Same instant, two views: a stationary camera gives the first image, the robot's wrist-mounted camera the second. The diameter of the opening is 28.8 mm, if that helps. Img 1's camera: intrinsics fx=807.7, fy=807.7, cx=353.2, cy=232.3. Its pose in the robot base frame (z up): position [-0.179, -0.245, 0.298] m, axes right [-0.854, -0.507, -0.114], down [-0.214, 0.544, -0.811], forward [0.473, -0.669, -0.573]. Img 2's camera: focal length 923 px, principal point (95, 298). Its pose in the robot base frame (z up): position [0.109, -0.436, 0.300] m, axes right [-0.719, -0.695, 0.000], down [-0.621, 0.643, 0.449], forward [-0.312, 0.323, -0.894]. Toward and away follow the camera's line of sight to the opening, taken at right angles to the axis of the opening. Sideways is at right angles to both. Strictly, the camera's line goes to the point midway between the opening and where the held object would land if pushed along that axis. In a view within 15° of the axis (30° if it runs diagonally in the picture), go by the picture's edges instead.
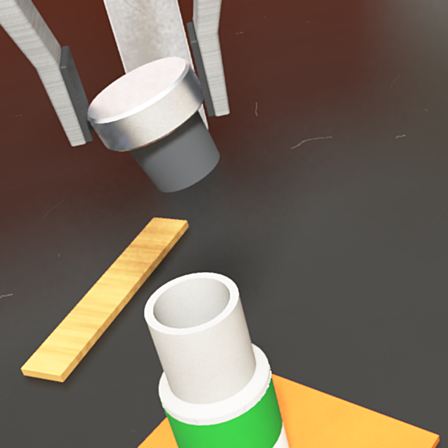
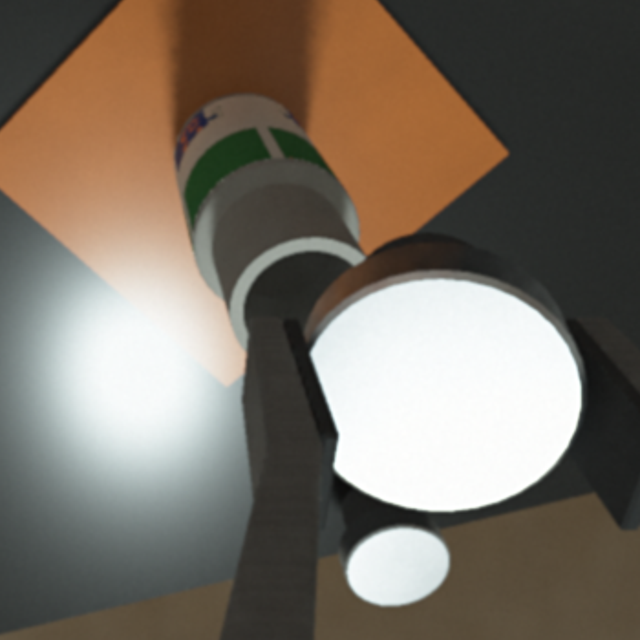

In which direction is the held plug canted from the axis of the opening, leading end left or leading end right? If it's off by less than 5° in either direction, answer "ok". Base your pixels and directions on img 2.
right
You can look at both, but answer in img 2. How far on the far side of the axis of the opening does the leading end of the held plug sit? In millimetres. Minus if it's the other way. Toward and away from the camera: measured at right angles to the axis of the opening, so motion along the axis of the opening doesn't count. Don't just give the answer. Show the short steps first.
Img 2: leading end at (423, 301), opening at (306, 308)
Img 1: leading end at (188, 169), opening at (191, 302)
Let g be the gap along the axis, d the offset away from img 2's camera, and s the offset to the right in img 2
s ≈ 20.5 mm
In img 2 it looks 6.8 mm out along the axis: 0.5 g + 0.86 d - 0.08 s = 6.8
In img 1 it looks 46.4 mm out along the axis: 0.8 g - 0.55 d + 0.26 s = 46.4
Solving: g = 41.5 mm, d = -14.3 mm
Answer: -14.3
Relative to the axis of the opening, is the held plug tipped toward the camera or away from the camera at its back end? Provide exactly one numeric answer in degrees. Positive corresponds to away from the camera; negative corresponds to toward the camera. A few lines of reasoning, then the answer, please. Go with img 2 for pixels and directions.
Leading end at (423, 301)
30 mm back along its center line: (432, 381)
If it were straight, that would be at (488, 392)
The difference has a component of 29.1 px toward the camera
At about 5.52 px/mm, that's 29.1 / 5.52 = 5.3 mm
Its back end leans asin(5.3 / 30) = 10° that way, so its leading end points away from the camera
Answer: -10
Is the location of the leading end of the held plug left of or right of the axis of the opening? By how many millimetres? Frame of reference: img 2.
right, 20.5 mm
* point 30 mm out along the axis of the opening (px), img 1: (171, 236)
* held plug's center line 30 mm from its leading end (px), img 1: (145, 100)
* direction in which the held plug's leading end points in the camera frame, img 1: [0.38, 0.74, 0.55]
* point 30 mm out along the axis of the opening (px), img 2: (336, 377)
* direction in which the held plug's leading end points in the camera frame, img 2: [0.27, -0.40, 0.88]
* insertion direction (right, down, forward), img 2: [0.00, -0.45, 0.89]
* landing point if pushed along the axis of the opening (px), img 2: (362, 214)
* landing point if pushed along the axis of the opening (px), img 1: (212, 260)
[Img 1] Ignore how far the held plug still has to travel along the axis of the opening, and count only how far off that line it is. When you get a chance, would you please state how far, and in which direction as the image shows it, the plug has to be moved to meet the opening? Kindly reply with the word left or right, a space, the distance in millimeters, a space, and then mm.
left 11.7 mm
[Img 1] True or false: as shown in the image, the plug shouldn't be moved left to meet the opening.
False
